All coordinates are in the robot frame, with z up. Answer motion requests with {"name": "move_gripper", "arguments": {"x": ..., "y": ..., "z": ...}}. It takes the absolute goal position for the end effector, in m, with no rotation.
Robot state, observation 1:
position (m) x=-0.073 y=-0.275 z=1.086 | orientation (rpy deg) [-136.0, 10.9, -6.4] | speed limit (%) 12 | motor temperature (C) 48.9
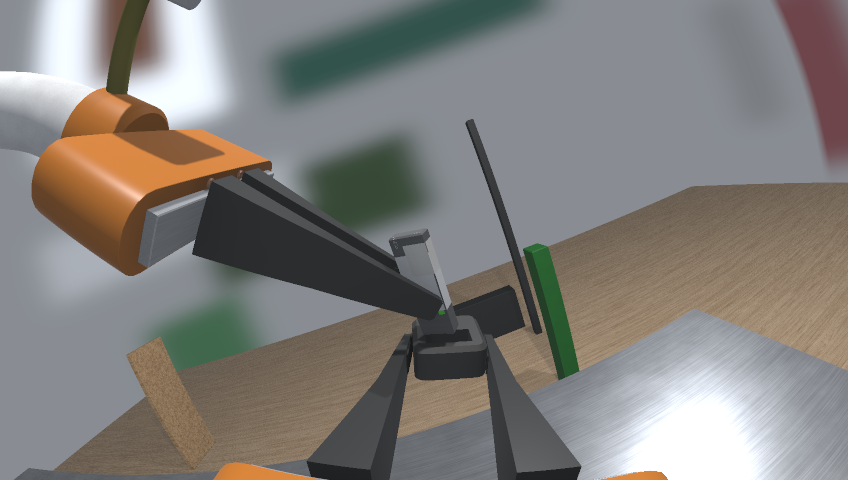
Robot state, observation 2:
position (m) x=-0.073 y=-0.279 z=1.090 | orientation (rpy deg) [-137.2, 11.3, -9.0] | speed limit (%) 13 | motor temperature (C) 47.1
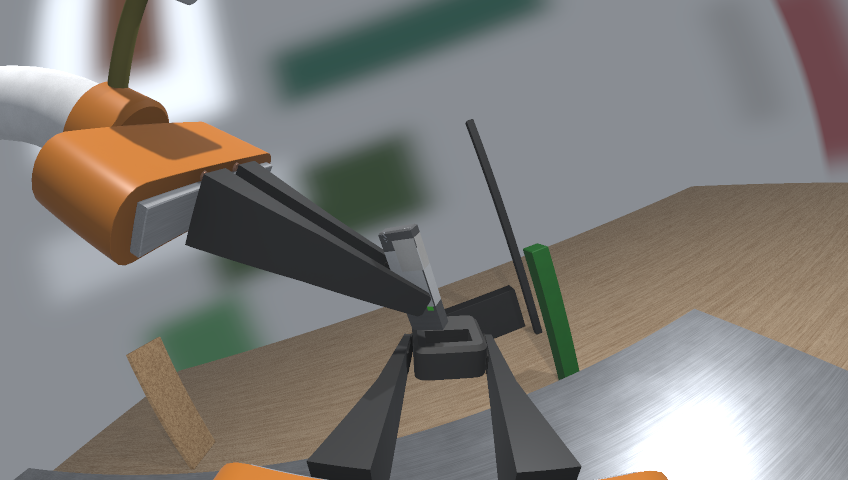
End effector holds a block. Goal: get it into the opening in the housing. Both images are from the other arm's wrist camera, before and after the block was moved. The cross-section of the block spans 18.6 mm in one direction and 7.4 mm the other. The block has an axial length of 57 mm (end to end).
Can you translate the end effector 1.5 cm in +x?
{"name": "move_gripper", "arguments": {"x": -0.058, "y": -0.279, "z": 1.090}}
